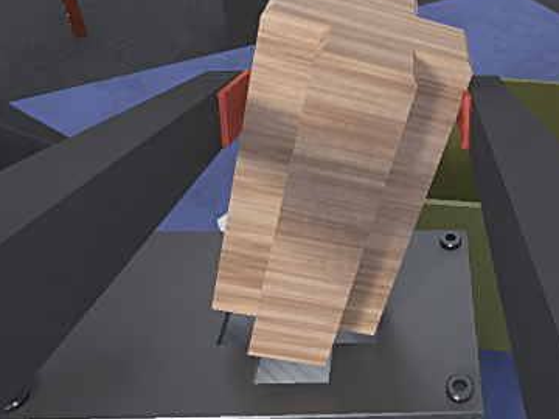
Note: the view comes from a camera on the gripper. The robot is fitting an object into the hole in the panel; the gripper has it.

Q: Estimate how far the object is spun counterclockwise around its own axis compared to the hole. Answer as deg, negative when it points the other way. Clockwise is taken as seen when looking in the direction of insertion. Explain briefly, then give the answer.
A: Across its leading end, its midline runs from [226, 285] to [370, 310]
Matched to the hole, that would run from [226, 285] to [370, 309]
So it's rolled about 0°
So: 0
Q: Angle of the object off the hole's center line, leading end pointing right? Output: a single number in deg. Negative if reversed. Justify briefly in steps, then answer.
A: Leading end at [299, 297]
50 mm back along its center line: [343, 138]
If it were straight, that would be at [276, 135]
The difference has a component of 65.0 px right
At about 4.92 px/mm, that's 65.0 / 4.92 = 13.2 mm
Its top leans asin(13.2 / 50) = 15° that way, so its leading end points left
So: -15
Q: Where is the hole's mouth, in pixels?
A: [302, 314]
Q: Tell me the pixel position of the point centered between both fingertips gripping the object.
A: [356, 95]
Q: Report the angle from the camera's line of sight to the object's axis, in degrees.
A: 41 deg
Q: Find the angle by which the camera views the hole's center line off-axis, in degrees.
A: 40 deg
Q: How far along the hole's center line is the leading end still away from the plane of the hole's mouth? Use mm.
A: 6.5 mm
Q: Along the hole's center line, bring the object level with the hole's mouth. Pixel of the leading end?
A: [302, 314]
